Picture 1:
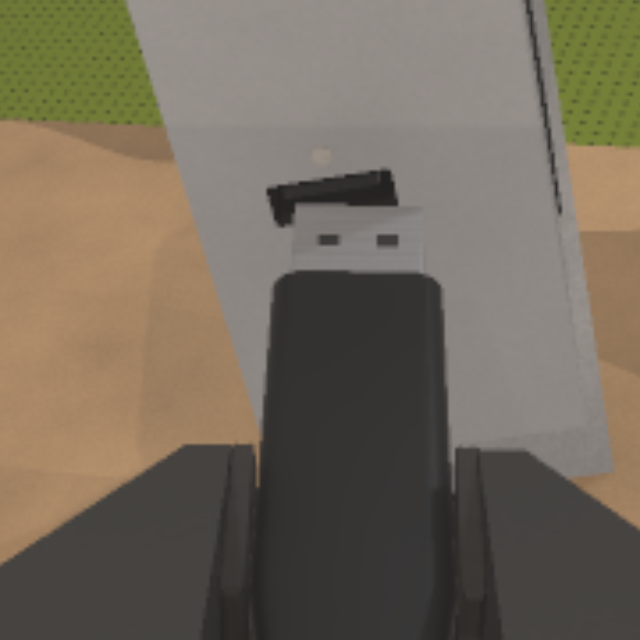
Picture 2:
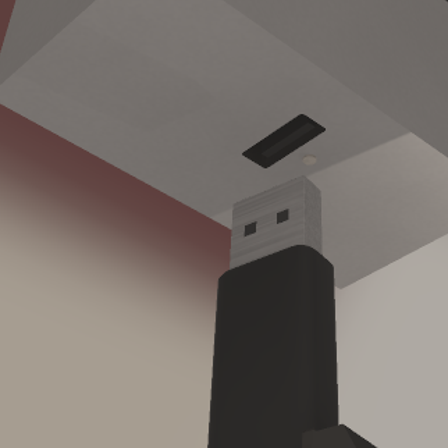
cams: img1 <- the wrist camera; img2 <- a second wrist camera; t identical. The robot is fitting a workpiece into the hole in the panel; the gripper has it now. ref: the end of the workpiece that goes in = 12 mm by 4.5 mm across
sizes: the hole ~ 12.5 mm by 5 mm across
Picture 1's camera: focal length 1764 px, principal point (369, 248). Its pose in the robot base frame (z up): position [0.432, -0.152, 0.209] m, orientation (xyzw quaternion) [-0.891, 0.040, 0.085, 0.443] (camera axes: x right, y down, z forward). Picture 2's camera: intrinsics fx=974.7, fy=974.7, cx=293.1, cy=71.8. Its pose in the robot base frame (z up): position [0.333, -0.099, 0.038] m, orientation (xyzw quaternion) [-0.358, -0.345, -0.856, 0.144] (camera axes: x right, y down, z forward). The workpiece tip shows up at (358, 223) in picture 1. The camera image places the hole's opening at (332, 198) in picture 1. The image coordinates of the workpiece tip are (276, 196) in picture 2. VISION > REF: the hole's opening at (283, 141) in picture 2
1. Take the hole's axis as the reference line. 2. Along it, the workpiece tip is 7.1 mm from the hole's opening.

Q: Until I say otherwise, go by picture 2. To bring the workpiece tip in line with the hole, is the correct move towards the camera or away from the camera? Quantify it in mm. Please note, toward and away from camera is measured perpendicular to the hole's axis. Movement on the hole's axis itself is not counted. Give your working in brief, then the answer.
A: Picture 2: leading end at (276, 196), hole at (283, 141)
Picture 1: leading end at (358, 223), hole at (332, 198)
Let g be the gap along the axis, d the offset away from picture 2's camera, and s the offset to the right in picture 2
s ≈ -0.8 mm
In picture 2 it looks 7.6 mm out along the axis: 0.77 g + 0.64 d = 7.6
In picture 1 it looks 2.3 mm out along the axis: 0.58 g - 0.68 d - 0.45 s = 2.3
Solving: g = 7.2 mm, d = 3.3 mm
So: Towards, 3.3 mm

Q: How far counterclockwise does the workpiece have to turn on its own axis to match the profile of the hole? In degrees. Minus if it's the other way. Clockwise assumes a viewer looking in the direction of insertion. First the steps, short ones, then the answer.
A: Across its leading end, its midline runs from (241, 210) to (312, 181)
Matched to the hole, that would run from (247, 214) to (307, 177)
So it's rolled about 12° clockwise
So: 12
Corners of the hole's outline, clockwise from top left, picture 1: (265, 187), (390, 168), (399, 209), (276, 227)
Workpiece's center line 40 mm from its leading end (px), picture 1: (353, 533)
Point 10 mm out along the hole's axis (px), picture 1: (330, 260)
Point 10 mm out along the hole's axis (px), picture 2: (282, 199)
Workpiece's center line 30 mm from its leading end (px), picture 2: (273, 403)
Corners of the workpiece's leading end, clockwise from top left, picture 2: (232, 202), (303, 173), (321, 190), (250, 218)
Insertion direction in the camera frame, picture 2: [0.00, -0.72, 0.69]
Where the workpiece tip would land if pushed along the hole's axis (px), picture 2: (277, 156)
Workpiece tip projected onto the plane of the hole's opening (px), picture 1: (359, 180)

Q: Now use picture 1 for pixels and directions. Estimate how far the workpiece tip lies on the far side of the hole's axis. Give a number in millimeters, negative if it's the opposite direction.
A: -2.3

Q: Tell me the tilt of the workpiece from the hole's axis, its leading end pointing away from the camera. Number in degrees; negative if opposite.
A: 0
